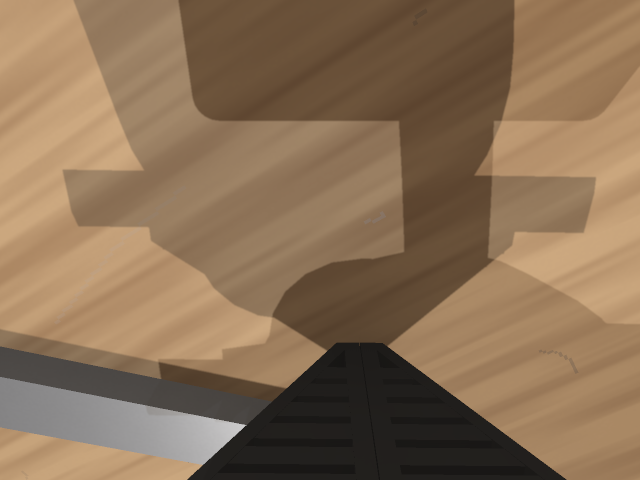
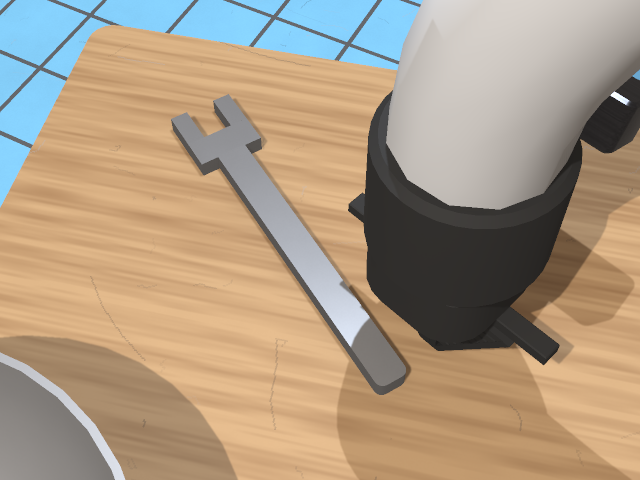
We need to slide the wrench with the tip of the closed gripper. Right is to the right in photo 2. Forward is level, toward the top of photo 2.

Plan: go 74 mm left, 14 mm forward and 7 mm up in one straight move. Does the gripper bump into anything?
Yes.
